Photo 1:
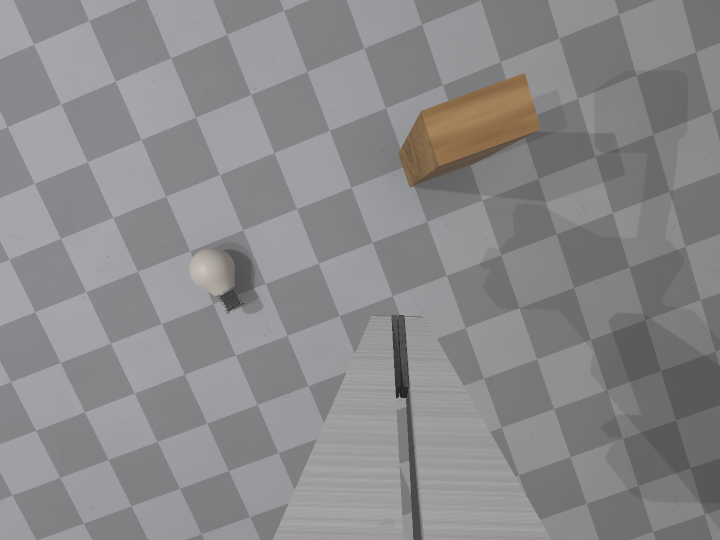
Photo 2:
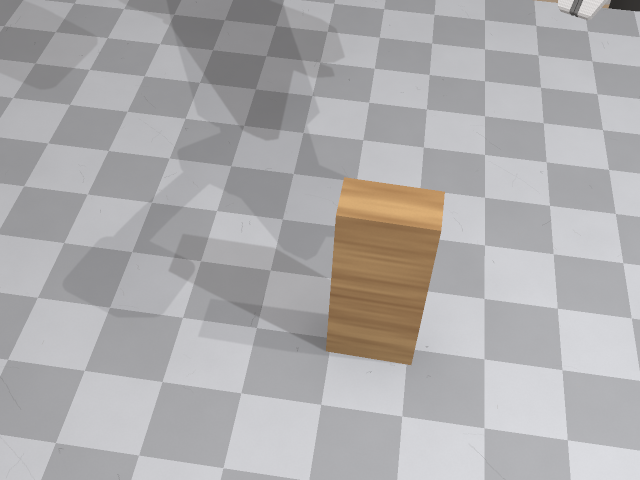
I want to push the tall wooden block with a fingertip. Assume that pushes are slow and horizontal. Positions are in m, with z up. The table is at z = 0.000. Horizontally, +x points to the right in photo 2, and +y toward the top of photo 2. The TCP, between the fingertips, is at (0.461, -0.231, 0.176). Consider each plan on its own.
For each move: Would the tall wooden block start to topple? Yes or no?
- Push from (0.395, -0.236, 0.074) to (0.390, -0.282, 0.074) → Yes
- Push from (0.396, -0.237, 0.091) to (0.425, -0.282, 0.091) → Yes
